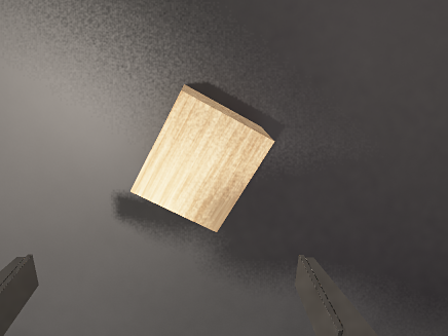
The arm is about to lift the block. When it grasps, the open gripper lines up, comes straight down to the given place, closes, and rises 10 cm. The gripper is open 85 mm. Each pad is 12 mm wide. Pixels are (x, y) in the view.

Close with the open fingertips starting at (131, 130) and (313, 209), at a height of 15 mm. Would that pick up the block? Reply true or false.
true
